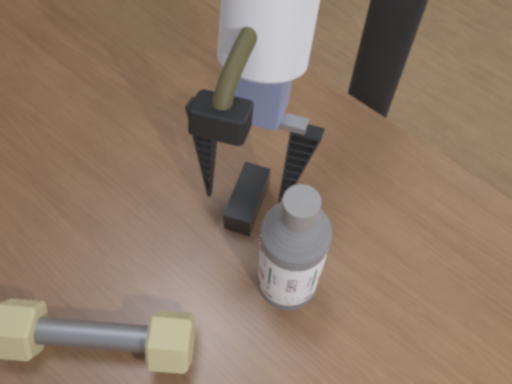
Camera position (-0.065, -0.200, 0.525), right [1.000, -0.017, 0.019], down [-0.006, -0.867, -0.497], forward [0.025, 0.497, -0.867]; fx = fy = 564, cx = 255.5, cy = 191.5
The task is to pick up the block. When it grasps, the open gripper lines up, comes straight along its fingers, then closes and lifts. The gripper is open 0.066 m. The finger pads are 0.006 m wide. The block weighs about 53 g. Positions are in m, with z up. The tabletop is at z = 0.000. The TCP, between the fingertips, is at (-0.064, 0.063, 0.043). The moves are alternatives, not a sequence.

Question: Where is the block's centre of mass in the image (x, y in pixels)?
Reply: (247, 198)

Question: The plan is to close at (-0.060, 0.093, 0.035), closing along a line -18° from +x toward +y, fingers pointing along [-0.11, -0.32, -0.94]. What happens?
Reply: The fingers miss it, and close on air.

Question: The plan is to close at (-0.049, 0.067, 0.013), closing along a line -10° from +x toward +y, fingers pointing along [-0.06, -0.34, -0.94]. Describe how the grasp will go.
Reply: It's held firmly, and lifts cleanly.

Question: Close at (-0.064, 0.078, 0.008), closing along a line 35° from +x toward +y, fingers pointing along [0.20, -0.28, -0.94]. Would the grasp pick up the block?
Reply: No

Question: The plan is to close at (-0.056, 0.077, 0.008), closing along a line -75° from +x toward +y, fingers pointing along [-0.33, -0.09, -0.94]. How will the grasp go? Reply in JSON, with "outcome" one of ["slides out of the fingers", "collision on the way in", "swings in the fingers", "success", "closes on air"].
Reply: {"outcome": "collision on the way in"}

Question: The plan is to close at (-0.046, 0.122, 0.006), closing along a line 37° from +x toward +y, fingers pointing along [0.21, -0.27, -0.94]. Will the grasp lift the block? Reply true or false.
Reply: false

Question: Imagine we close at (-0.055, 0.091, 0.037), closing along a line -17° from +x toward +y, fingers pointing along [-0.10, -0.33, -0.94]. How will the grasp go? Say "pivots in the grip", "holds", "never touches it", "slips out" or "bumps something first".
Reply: never touches it
